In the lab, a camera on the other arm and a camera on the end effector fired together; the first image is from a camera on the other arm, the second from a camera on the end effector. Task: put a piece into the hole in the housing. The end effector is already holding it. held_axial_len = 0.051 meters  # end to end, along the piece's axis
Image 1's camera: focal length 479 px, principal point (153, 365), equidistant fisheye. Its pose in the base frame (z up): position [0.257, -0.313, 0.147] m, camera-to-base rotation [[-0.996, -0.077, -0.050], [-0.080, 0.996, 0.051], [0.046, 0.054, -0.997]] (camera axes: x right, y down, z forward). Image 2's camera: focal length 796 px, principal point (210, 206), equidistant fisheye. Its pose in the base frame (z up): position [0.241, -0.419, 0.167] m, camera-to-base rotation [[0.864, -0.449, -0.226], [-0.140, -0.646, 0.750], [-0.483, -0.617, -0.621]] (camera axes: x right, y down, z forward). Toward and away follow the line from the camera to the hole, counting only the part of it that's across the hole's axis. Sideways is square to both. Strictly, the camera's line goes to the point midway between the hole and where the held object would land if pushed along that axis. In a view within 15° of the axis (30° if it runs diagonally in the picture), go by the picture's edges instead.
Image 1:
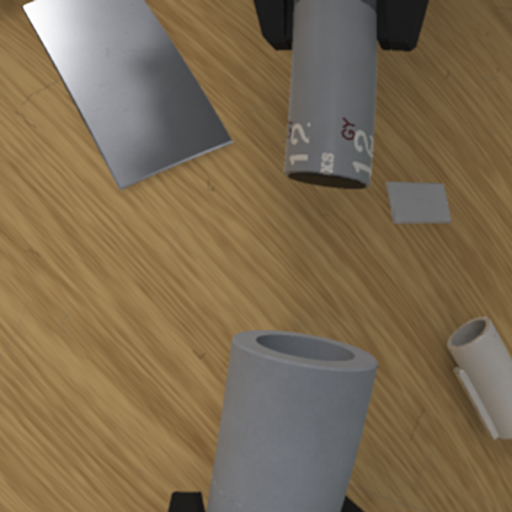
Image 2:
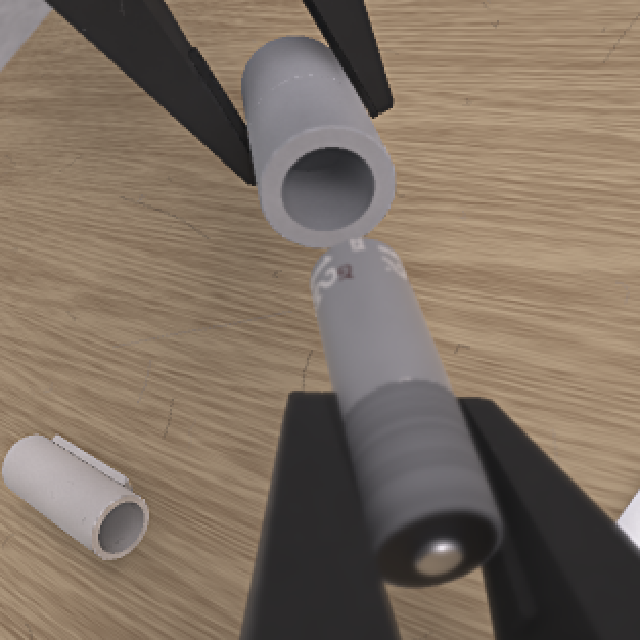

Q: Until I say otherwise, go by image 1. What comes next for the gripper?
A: It's lined up and straight, so slide it straight in.
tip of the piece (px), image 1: (326, 181)
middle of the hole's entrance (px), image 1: (305, 346)
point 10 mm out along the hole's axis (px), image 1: (314, 287)
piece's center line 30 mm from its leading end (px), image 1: (335, 18)
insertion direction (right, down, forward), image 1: [-0.09, 0.96, 0.28]
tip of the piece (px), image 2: (356, 277)
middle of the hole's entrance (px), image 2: (328, 190)
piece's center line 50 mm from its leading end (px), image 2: (437, 552)
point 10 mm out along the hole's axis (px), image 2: (337, 218)
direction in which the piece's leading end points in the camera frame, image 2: [-0.03, -0.49, 0.87]
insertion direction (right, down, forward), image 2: [-0.03, -0.49, 0.87]
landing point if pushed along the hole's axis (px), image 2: (328, 190)
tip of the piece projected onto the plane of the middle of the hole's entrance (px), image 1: (305, 346)
